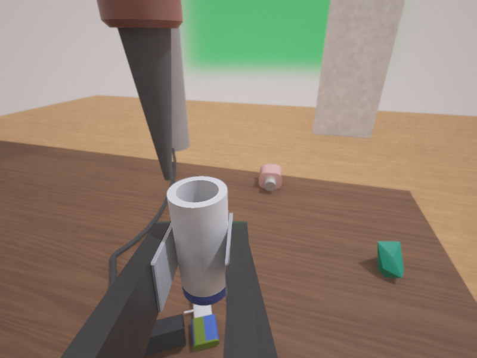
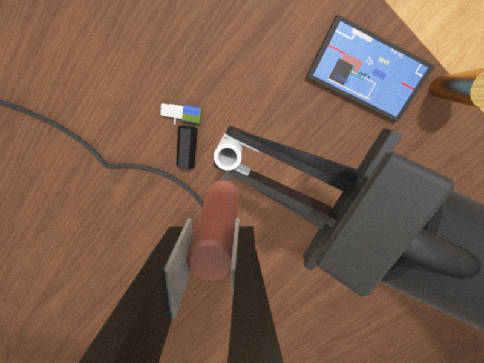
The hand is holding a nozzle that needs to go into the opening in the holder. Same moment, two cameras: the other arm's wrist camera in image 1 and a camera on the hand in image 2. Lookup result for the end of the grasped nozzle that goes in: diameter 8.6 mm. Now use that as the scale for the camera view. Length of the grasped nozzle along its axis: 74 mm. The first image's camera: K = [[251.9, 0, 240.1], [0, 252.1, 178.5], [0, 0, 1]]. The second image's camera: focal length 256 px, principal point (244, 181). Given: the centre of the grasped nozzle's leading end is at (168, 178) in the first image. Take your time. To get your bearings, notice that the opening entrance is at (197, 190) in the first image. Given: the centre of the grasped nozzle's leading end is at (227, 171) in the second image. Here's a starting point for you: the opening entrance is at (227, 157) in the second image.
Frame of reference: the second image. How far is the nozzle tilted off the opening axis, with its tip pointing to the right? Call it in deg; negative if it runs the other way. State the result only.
-1
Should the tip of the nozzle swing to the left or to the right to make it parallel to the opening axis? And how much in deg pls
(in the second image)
right, 1°
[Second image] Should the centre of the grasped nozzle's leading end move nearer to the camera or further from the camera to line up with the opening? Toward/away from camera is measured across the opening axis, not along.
nearer
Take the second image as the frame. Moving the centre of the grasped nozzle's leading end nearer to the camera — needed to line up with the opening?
yes
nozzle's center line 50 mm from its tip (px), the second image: (218, 218)
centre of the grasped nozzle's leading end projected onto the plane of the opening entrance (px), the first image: (171, 196)
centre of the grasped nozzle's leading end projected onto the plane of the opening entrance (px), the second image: (228, 168)
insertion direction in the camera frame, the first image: [0.00, 0.88, 0.48]
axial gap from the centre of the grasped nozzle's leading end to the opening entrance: 4.8 mm
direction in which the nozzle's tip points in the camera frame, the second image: [0.00, -0.36, 0.93]
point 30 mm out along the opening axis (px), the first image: (184, 54)
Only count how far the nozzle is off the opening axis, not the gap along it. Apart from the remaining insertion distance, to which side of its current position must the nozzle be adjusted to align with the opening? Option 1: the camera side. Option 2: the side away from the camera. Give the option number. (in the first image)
2
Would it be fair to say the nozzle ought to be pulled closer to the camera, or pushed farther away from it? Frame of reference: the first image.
pushed
